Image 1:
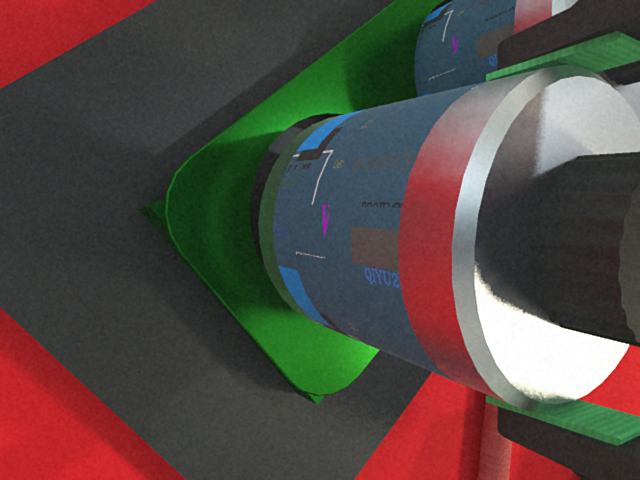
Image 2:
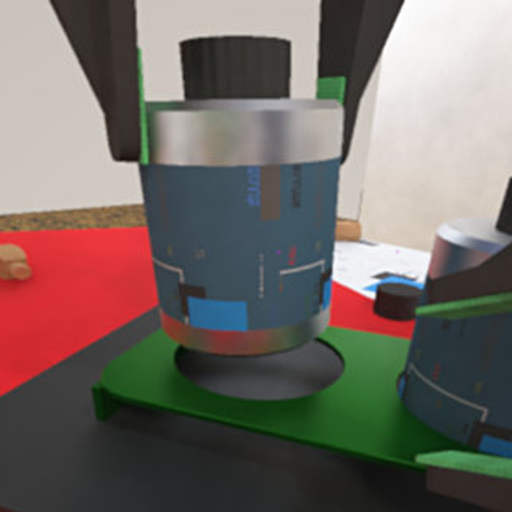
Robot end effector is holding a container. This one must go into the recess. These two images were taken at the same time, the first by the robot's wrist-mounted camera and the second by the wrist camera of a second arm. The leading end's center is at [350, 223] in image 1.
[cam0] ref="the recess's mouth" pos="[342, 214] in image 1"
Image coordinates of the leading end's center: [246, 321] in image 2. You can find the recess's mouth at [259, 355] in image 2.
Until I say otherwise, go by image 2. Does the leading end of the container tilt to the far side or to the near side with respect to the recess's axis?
far side

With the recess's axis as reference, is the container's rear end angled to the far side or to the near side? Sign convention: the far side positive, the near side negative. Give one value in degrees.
-2

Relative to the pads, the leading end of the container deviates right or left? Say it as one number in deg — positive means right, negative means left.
+4

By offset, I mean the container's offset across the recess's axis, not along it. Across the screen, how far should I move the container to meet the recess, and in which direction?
5.0 mm to the right

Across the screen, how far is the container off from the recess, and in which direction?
5.0 mm to the left

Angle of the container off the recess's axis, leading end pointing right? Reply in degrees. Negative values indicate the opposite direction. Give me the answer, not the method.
+4

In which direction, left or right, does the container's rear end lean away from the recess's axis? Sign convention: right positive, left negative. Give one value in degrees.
-4

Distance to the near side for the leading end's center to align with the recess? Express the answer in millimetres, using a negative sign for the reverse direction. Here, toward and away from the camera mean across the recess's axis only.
+2.9

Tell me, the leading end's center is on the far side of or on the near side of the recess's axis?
far side
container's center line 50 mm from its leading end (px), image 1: [516, 237]
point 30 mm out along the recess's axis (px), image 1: [415, 209]
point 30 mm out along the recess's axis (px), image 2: [264, 267]
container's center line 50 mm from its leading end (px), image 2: [239, 152]
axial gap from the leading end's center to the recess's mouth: 10.9 mm
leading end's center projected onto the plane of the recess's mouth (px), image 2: [245, 351]
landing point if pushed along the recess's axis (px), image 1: [327, 224]
